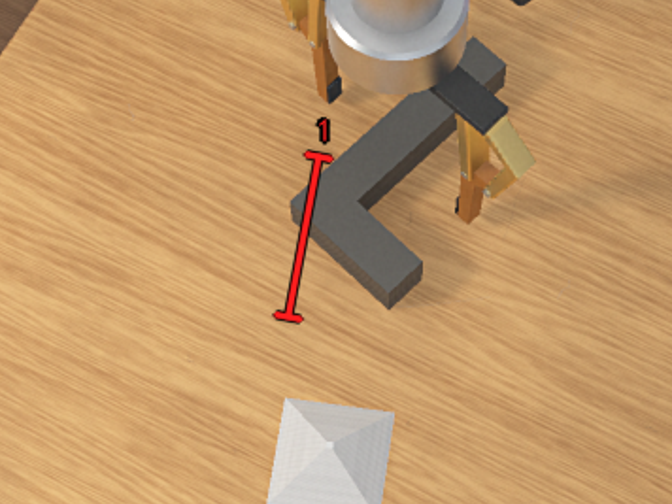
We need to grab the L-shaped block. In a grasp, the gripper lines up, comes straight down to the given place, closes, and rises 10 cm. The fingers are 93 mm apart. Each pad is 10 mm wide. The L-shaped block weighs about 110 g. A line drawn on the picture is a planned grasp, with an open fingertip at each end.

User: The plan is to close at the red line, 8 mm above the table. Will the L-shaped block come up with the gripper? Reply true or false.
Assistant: false
